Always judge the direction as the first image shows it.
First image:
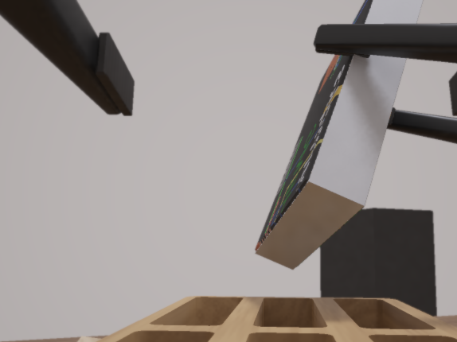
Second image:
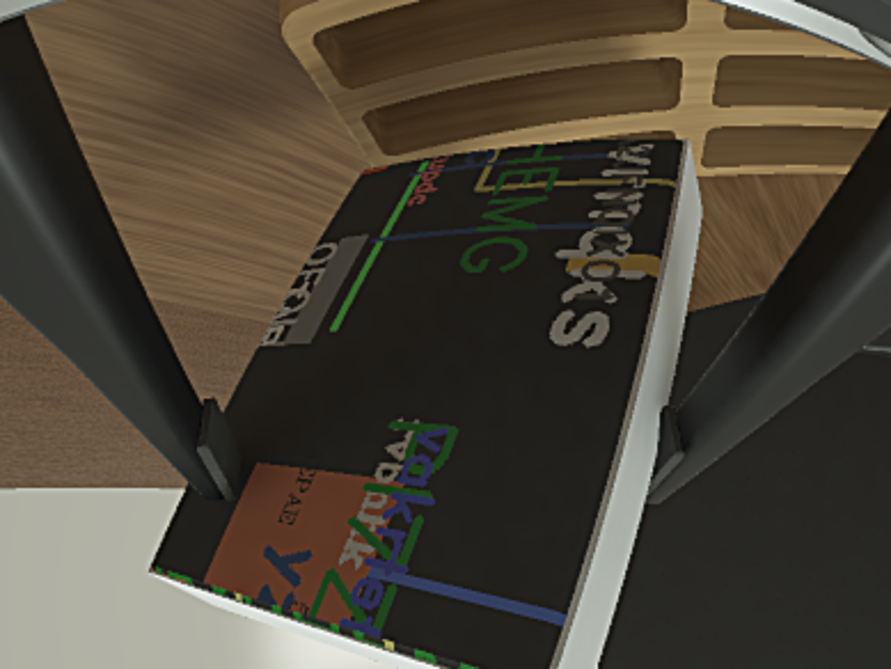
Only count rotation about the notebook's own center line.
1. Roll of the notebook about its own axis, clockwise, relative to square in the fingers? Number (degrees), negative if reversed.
29
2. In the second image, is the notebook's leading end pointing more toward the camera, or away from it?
away
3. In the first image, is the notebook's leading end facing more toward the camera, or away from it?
toward
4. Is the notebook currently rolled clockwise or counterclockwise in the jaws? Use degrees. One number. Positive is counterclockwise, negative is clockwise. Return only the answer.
-29
